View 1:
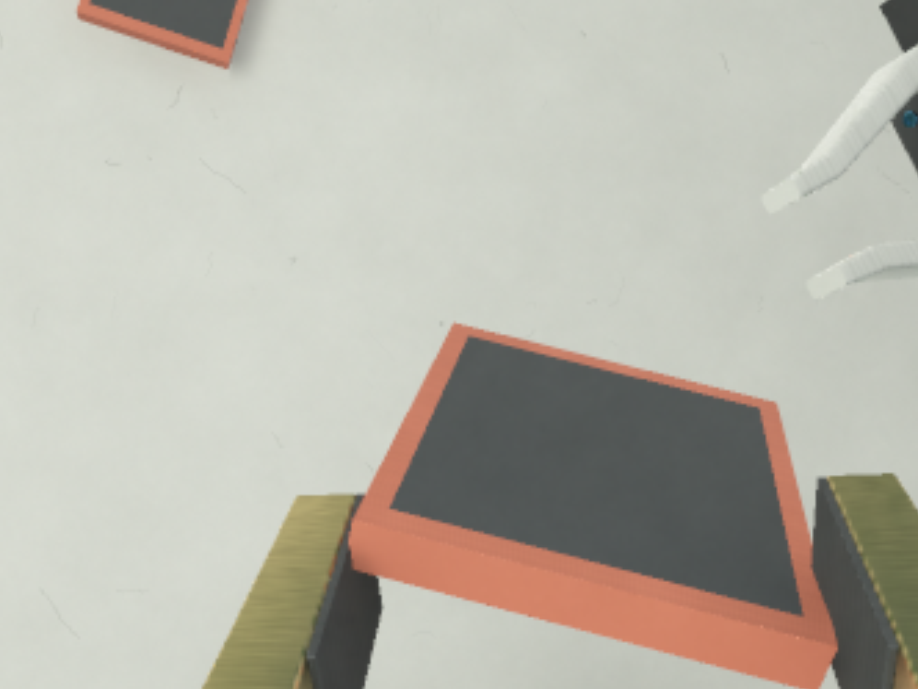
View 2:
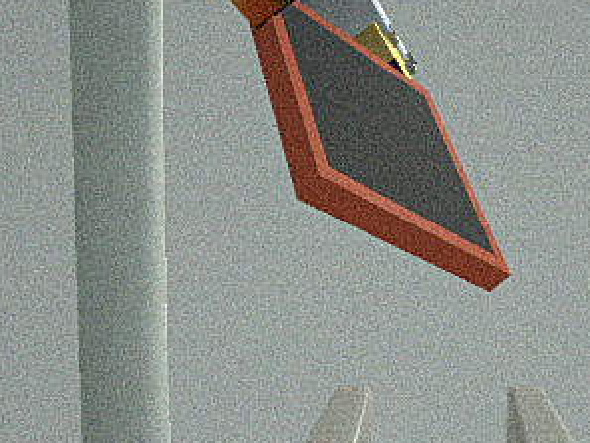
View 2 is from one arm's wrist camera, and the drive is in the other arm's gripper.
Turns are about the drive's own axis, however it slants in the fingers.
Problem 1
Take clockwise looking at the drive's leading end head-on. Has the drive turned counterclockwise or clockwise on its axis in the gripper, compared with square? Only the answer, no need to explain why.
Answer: counterclockwise
